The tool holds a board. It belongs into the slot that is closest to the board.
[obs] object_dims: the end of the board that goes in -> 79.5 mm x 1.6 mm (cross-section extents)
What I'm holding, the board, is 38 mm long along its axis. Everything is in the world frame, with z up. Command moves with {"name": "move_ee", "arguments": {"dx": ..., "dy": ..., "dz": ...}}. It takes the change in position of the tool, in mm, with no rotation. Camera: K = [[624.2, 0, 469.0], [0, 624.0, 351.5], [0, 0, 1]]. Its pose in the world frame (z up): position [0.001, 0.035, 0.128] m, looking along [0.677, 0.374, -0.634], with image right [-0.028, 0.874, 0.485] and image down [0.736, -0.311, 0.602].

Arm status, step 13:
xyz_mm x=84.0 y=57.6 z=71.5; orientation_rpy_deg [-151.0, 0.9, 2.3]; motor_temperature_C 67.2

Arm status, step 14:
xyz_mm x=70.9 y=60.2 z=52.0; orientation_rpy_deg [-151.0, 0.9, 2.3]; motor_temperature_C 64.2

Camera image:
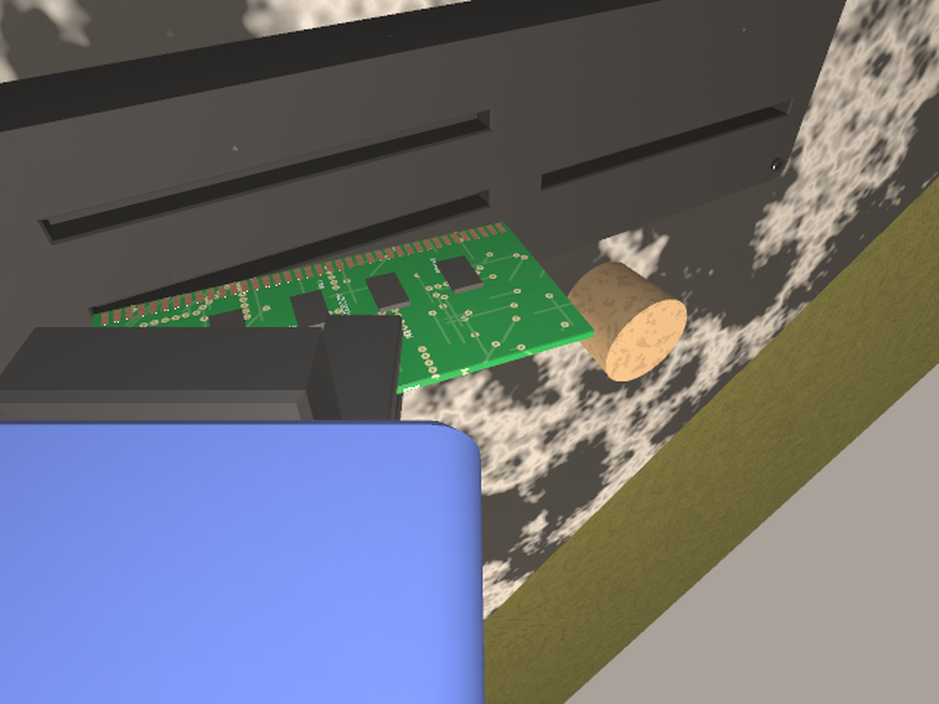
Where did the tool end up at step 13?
x=84.0 y=57.6 z=71.5
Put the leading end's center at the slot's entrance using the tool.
{"name": "move_ee", "arguments": {"dx": -0.2, "dy": 1.5, "dz": -5.2}}
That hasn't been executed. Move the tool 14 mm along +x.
{"name": "move_ee", "arguments": {"dx": 14.0, "dy": 0.0, "dz": 0.0}}
